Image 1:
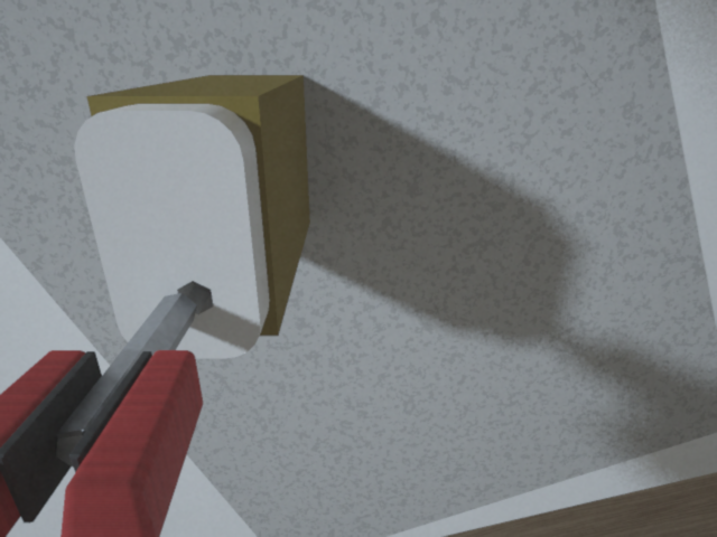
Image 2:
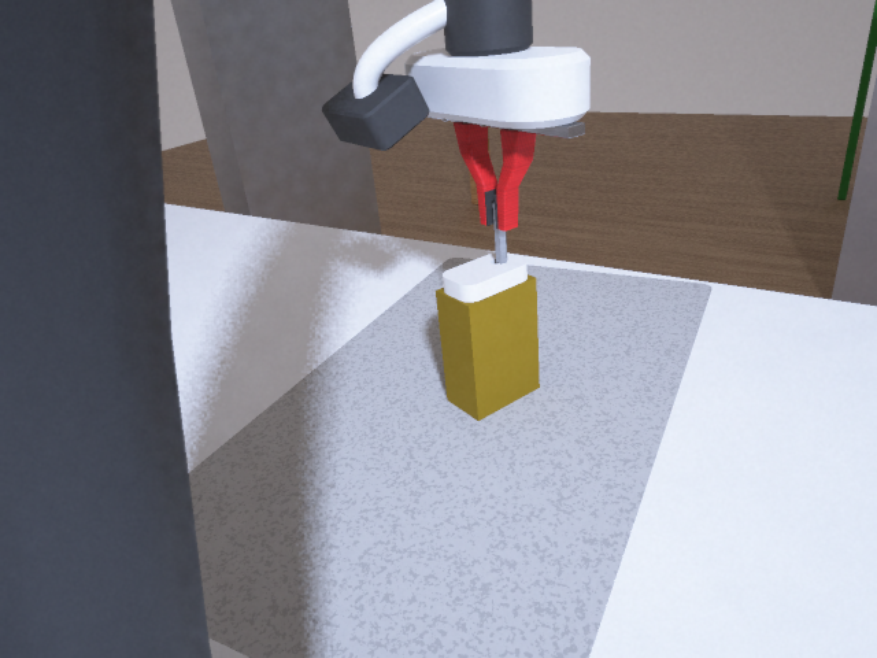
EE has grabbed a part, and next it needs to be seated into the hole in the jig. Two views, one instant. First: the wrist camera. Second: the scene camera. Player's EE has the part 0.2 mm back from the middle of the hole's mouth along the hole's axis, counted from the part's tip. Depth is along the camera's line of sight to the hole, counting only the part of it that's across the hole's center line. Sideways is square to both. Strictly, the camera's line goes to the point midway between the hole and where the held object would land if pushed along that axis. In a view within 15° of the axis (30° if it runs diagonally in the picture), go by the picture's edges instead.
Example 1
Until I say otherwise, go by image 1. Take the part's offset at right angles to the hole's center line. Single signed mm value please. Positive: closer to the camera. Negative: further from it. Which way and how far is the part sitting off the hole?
-3.8
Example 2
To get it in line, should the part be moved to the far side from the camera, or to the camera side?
To the camera side, 3.8 mm.
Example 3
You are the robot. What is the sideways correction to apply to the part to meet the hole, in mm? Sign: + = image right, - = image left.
+1.5 mm
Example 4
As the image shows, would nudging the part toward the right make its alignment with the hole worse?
No
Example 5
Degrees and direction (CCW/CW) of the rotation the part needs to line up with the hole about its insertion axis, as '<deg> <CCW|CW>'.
18 CCW
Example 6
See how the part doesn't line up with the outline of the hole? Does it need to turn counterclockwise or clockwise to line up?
counterclockwise
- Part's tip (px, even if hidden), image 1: (180, 307)
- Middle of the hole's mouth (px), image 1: (195, 298)
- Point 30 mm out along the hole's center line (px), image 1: (133, 393)
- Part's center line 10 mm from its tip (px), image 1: (162, 333)
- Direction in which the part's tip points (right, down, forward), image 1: [0.00, -0.42, 0.91]
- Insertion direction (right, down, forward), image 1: [0.00, -0.42, 0.91]
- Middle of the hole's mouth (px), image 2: (495, 261)
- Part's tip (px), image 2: (501, 261)
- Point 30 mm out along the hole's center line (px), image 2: (493, 216)
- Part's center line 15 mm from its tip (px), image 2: (500, 239)
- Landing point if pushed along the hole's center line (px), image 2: (501, 261)
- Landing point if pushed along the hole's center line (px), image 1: (180, 307)
